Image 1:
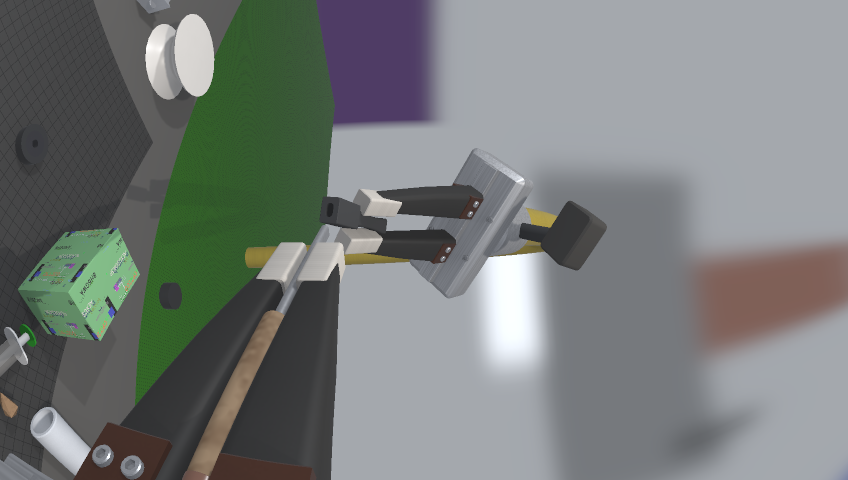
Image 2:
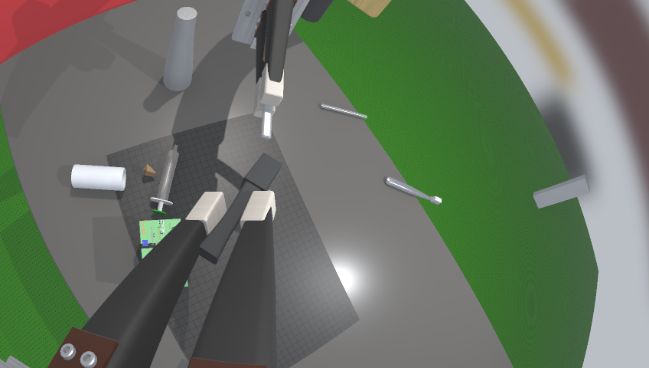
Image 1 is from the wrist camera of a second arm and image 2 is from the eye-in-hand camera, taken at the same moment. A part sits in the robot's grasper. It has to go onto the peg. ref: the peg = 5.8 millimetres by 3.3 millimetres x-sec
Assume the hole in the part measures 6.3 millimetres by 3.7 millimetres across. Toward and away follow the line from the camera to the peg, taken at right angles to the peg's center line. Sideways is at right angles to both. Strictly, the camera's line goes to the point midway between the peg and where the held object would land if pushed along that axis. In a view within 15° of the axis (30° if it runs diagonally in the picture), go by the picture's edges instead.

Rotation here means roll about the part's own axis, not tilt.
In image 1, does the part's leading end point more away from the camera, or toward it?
toward
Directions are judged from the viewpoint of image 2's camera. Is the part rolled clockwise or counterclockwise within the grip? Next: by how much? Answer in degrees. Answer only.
clockwise, 29°
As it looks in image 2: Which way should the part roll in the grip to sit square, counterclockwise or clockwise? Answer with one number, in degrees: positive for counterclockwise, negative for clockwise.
29
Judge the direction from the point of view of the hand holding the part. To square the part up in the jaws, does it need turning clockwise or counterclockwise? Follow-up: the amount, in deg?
counterclockwise, 29°
